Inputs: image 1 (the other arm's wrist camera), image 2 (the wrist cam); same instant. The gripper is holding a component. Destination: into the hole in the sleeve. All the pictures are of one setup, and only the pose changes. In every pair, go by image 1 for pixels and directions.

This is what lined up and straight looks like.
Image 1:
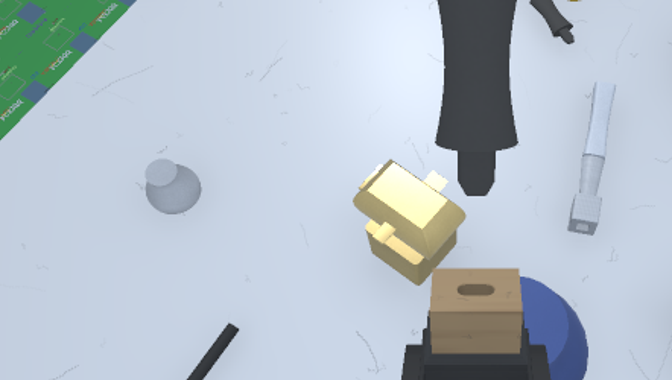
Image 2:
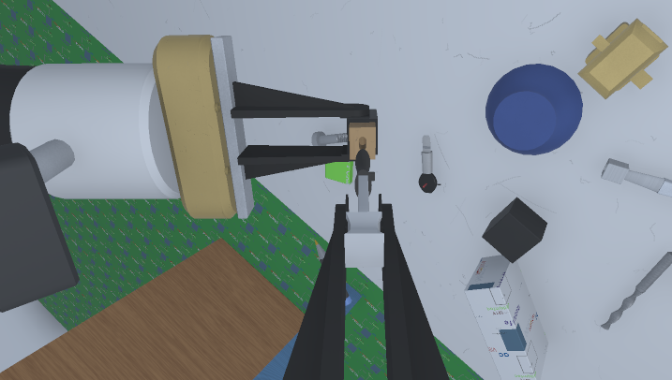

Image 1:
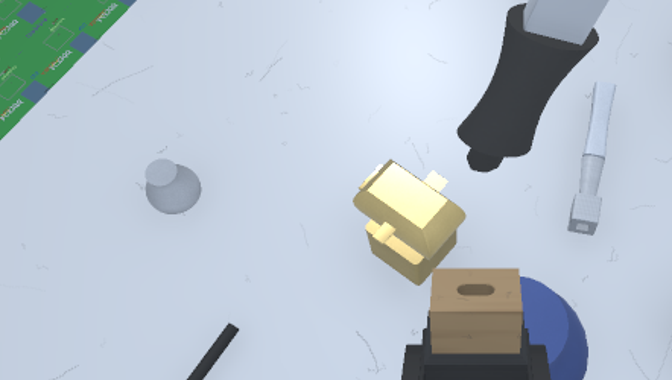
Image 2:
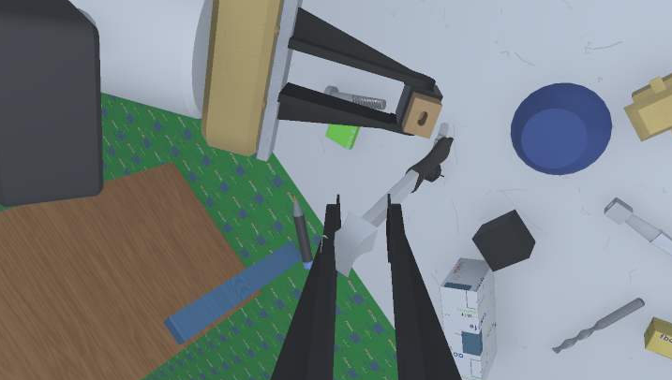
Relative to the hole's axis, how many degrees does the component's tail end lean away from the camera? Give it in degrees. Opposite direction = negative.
-30
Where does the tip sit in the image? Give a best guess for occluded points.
(479, 167)
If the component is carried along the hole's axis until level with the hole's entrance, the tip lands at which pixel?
(478, 255)
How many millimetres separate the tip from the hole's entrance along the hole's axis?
19 mm

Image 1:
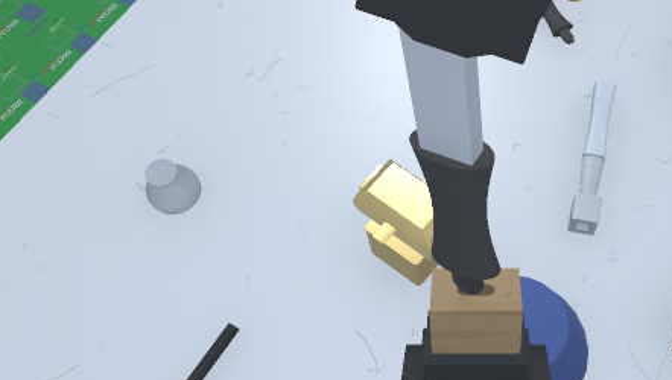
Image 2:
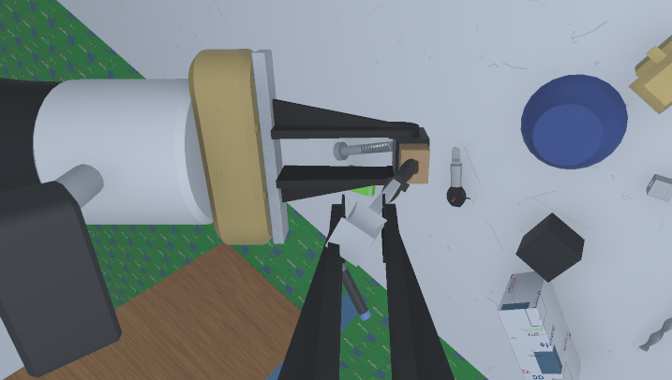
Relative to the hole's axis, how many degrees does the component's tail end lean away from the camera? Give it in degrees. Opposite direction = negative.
-19
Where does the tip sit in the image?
(469, 289)
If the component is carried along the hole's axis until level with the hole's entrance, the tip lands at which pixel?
(469, 296)
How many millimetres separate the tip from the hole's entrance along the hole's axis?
1 mm
